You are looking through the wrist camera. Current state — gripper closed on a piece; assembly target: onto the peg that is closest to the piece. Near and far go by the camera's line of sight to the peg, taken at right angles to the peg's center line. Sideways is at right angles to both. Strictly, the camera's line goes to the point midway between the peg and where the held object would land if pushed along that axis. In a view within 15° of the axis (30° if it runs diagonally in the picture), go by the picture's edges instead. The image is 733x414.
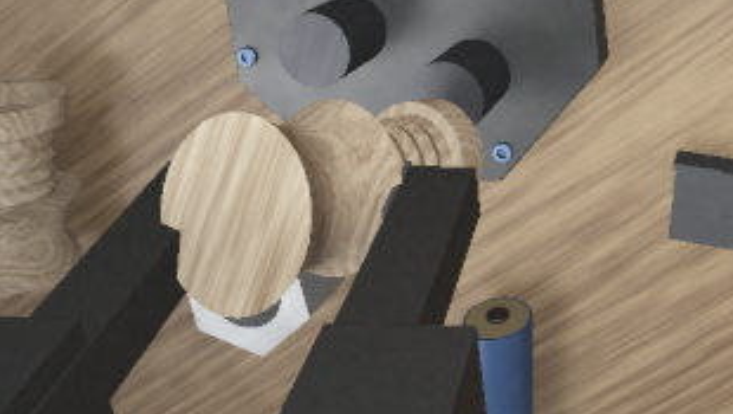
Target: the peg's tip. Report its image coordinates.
(445, 99)
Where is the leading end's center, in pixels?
(432, 159)
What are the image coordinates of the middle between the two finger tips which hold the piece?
(329, 181)
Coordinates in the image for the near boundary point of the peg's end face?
(471, 74)
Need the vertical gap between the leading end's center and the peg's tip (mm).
15.4 mm
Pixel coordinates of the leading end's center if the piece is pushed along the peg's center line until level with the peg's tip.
(458, 133)
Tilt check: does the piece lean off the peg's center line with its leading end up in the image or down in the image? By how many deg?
down, 19°
